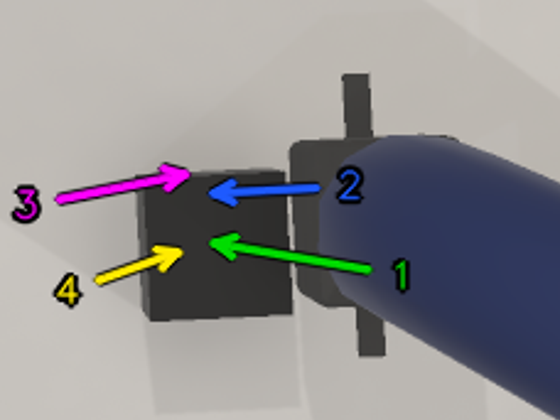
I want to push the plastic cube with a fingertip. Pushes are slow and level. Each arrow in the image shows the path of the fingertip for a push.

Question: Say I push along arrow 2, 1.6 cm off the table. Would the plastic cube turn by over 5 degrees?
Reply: Yes

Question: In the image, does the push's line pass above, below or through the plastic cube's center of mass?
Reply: Above it

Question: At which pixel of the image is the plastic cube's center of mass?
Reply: [211, 242]

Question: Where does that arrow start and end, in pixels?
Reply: From [316, 188] to [213, 193]
